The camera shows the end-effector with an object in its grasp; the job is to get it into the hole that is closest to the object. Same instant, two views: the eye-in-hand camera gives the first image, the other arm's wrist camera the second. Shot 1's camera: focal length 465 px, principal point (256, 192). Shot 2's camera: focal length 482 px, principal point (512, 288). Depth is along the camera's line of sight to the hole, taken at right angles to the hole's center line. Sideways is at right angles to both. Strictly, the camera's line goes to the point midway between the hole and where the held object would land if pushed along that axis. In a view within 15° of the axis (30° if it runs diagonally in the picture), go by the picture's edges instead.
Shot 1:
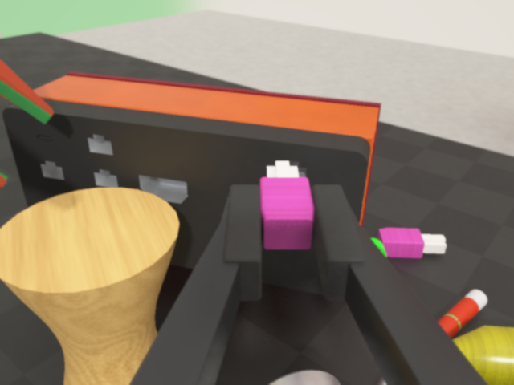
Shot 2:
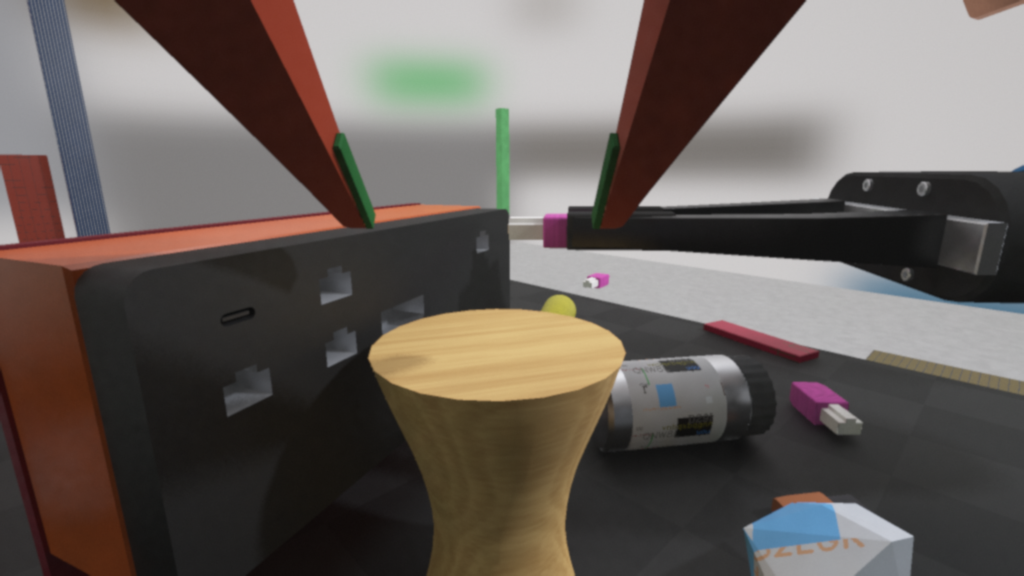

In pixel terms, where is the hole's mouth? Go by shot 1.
(291, 173)
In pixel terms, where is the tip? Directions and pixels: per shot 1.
(281, 173)
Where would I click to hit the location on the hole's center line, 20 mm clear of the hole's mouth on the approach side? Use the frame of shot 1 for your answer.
(280, 196)
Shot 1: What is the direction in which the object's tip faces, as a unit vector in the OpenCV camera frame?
[0.00, -0.49, 0.87]
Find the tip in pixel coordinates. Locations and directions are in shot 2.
(509, 230)
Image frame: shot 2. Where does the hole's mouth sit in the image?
(482, 243)
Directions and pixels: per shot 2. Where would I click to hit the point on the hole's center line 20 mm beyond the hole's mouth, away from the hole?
(523, 246)
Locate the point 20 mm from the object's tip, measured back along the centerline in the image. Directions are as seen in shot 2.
(555, 230)
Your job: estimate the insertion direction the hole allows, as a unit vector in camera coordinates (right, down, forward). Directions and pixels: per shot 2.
[-0.92, -0.09, 0.39]
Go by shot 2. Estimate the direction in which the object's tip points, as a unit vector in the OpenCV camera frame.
[-0.99, -0.02, 0.13]
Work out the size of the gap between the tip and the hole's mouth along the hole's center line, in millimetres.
14.0 mm
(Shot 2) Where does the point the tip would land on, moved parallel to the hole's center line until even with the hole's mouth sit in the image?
(481, 228)
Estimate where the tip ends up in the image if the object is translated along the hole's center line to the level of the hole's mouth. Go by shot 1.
(289, 158)
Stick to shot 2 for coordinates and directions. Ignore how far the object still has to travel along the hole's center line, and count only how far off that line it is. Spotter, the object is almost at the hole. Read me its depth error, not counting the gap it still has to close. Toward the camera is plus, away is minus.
+2.3 mm
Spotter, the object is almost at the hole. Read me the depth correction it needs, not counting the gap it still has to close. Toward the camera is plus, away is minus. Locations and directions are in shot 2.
-2.3 mm
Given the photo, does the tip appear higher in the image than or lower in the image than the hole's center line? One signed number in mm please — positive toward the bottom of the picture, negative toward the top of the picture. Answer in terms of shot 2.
-6.6
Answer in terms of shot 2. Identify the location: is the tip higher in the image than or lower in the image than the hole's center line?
higher
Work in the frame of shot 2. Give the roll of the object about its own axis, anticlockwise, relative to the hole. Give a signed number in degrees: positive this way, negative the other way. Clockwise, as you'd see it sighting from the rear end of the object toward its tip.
1
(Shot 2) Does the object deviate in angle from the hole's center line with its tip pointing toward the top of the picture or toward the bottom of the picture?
down
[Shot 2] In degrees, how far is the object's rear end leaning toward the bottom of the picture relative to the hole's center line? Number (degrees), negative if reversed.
-3
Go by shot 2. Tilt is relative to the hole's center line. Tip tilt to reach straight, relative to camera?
16° away from the camera.
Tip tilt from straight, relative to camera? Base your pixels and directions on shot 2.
16° toward the camera.
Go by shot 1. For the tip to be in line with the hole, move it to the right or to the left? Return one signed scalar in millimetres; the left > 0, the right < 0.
-3.6
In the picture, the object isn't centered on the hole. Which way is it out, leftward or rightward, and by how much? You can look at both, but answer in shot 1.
Leftward, 3.6 mm
